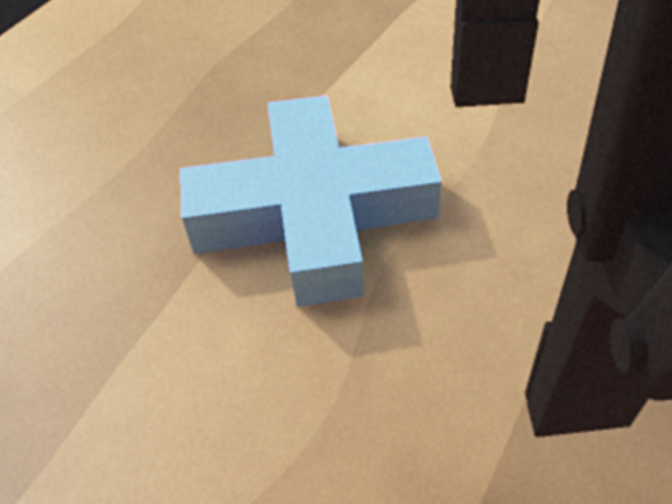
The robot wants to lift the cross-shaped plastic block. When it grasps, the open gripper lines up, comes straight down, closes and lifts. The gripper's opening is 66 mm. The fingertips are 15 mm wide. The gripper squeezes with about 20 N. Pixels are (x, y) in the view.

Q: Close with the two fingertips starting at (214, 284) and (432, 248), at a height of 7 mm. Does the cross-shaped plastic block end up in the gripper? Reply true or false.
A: true
